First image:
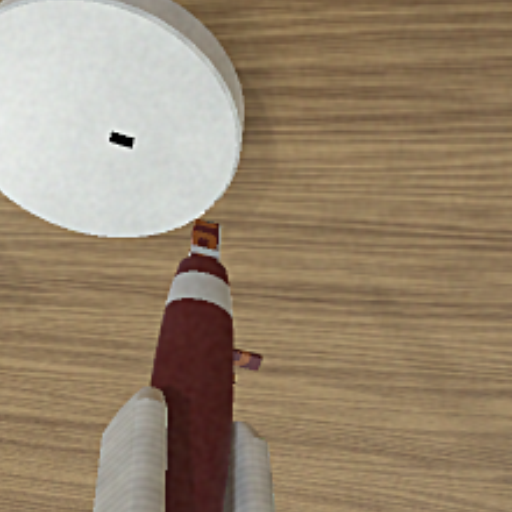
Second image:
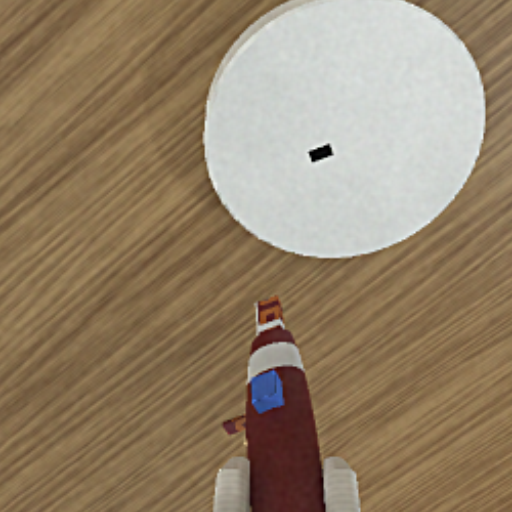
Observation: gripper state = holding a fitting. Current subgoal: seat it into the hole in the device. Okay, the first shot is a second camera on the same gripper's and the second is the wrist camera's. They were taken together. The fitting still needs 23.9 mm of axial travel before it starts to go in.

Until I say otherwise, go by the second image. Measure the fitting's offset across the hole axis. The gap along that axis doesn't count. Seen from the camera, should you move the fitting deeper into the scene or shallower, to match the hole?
Shallower
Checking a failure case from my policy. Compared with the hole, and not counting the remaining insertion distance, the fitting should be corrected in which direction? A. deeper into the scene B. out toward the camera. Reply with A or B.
B
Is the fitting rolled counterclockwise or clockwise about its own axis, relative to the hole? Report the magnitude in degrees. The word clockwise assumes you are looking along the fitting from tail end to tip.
Can't tell exactly from this view: somewhere between 10 degrees clockwise and 18 degrees counterclockwise. A closer look or another angle would help.
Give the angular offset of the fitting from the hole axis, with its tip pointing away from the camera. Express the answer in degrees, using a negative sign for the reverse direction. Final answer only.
-3
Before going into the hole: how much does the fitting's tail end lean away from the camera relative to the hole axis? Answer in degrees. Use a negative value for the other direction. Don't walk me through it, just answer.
3
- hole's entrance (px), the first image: x=121, y=140
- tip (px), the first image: x=207, y=226
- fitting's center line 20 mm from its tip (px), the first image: x=195, y=354
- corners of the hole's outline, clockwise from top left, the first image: x=111, y=131, x=134, y=138, x=131, y=148, x=109, y=141
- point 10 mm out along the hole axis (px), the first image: x=107, y=175
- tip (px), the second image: x=268, y=302
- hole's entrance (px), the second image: x=320, y=153
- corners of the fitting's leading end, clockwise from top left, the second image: x=255, y=302, x=277, y=294, x=281, y=302, x=259, y=310
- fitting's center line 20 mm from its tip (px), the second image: x=279, y=416
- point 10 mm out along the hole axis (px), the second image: x=331, y=176
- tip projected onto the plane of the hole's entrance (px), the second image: x=257, y=223
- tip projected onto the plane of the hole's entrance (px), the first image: x=223, y=126
